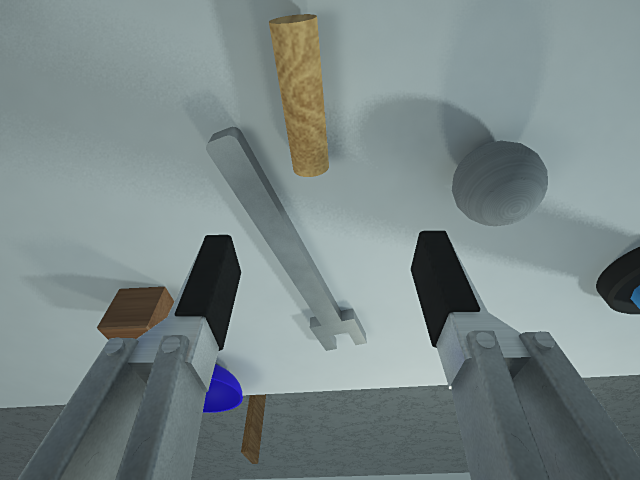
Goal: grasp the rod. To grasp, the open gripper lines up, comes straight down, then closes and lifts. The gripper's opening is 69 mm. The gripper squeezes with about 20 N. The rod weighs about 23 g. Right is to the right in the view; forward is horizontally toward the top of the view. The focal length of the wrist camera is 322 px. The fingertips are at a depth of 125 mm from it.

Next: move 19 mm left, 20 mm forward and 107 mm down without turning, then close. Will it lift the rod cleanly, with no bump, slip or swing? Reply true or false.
true
